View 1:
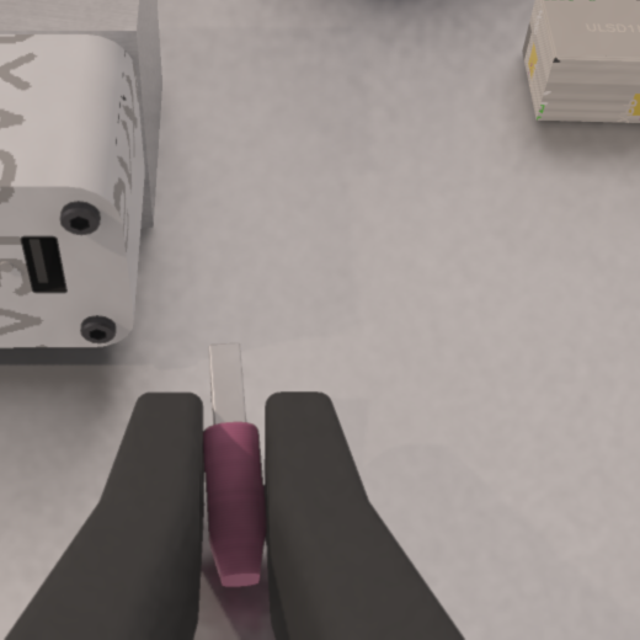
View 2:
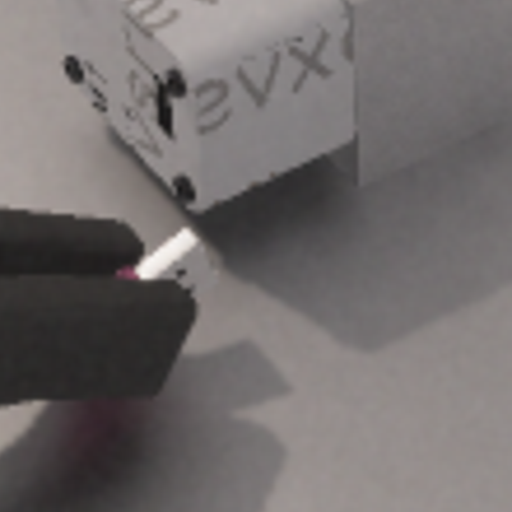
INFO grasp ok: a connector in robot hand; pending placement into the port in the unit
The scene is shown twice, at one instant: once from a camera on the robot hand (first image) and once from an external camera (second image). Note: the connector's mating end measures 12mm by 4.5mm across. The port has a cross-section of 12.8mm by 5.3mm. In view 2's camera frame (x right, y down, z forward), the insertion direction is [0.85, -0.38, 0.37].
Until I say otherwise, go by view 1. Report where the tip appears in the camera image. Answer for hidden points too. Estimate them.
[224, 357]

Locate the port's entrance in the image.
[44, 265]

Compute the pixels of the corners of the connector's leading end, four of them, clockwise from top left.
[208, 343], [240, 341], [239, 370], [209, 372]

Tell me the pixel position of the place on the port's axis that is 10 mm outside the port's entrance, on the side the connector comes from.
[36, 321]

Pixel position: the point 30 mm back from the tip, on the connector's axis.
[239, 567]

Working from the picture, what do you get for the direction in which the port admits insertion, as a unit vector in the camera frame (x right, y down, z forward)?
[0.00, -0.77, 0.64]

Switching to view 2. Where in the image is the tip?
[202, 254]

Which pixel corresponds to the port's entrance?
[164, 107]

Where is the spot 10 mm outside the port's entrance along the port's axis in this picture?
[115, 129]

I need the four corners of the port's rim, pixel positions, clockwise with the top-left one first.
[154, 72], [169, 88], [174, 142], [159, 126]

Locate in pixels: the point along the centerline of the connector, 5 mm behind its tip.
[180, 272]

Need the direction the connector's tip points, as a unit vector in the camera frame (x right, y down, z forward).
[0.76, -0.60, 0.24]

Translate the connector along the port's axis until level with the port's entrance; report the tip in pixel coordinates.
[244, 234]

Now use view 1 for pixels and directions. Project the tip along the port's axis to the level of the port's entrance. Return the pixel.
[224, 311]

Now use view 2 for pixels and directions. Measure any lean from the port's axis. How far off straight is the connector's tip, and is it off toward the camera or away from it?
8°, toward the camera

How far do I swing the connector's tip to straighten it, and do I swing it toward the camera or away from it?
8°, away from the camera

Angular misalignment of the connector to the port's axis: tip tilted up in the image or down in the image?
Up

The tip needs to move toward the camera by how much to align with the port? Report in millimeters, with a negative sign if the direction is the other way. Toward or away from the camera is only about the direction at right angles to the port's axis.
-10

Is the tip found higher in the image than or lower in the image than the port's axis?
Lower

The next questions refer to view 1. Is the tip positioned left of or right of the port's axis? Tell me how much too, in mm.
Right, 27 mm
